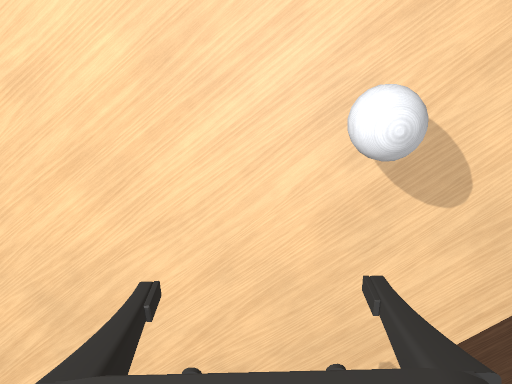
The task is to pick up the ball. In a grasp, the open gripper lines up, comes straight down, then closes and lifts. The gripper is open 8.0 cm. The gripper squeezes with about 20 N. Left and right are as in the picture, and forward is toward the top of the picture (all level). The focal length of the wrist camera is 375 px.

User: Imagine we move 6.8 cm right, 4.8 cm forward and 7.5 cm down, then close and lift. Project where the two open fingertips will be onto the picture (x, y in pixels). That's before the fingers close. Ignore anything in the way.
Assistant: [310, 127] and [459, 122]

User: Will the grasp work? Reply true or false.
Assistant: true

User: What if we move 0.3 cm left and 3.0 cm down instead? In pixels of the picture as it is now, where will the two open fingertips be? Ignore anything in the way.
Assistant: [169, 248] and [339, 244]

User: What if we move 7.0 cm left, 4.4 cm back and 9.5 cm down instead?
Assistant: [95, 257] and [213, 254]

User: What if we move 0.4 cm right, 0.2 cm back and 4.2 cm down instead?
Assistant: [187, 241] and [346, 236]

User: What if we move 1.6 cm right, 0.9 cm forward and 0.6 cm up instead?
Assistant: [197, 277] and [410, 271]

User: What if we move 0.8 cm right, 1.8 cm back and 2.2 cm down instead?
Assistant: [191, 290] and [361, 286]

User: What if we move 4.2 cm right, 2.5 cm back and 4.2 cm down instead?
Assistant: [263, 279] and [415, 275]

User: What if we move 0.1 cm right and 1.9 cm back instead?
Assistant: [168, 326] and [360, 321]
